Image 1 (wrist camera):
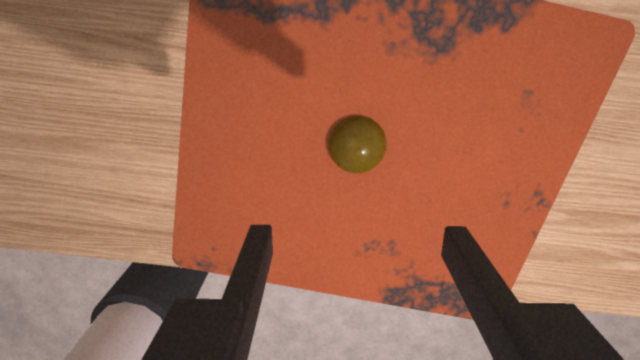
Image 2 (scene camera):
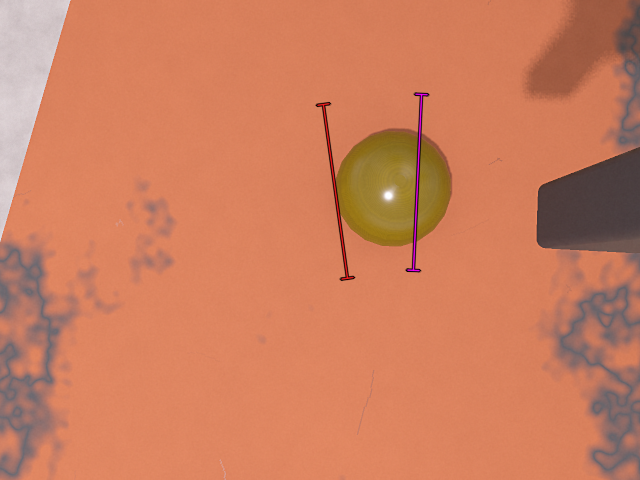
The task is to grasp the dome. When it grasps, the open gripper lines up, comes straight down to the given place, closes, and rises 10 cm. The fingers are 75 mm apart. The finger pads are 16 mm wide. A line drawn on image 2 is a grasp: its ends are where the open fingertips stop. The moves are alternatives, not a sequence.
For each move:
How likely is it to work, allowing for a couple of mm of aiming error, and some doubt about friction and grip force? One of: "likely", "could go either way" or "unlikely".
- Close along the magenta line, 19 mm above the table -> unlikely
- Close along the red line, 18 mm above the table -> unlikely
